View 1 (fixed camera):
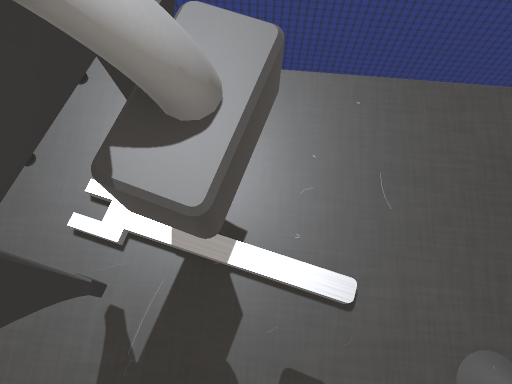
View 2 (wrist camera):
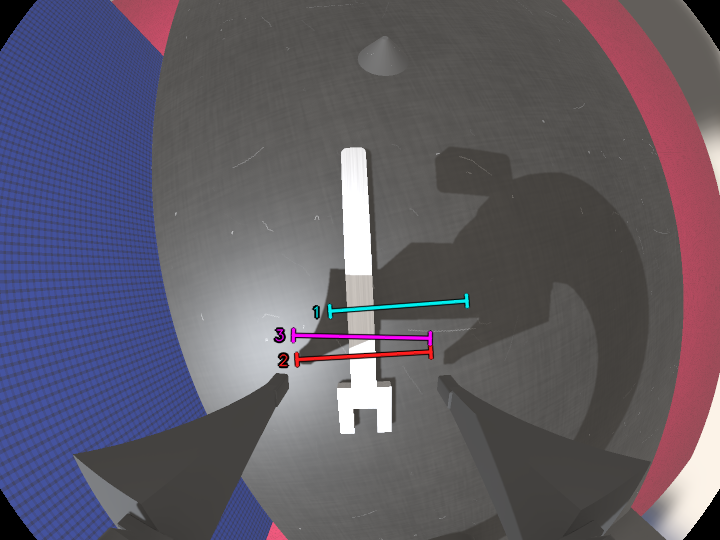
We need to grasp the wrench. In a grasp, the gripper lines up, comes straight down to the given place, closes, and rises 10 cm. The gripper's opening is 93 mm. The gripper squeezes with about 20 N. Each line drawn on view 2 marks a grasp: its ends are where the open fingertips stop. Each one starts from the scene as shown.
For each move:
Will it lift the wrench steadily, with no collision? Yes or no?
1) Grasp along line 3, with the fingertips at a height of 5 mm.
Yes
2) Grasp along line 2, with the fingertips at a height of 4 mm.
Yes
